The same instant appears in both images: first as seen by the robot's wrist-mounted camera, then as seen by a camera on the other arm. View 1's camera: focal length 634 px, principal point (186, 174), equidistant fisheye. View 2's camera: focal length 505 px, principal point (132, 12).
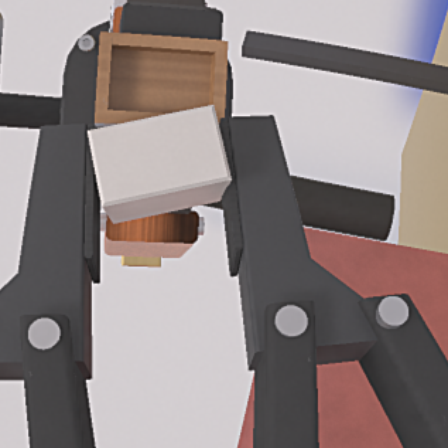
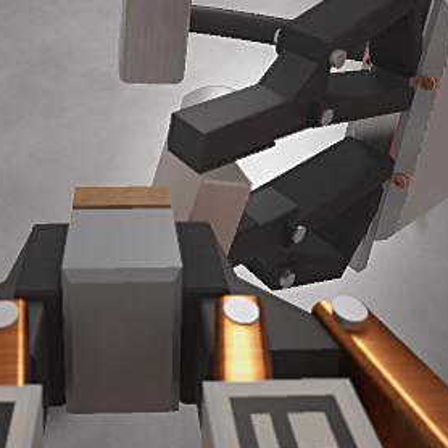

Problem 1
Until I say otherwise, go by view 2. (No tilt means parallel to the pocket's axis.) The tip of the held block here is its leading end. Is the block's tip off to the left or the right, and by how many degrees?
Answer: The right, 12°

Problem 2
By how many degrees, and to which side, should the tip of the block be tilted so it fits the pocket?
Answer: 12° to the left

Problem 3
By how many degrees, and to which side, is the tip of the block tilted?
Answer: 12° to the right

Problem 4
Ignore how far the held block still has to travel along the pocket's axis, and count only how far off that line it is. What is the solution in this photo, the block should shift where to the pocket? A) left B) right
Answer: A

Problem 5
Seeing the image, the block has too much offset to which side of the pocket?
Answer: The right

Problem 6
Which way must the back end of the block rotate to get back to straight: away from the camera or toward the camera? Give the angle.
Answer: Away from the camera, 9°
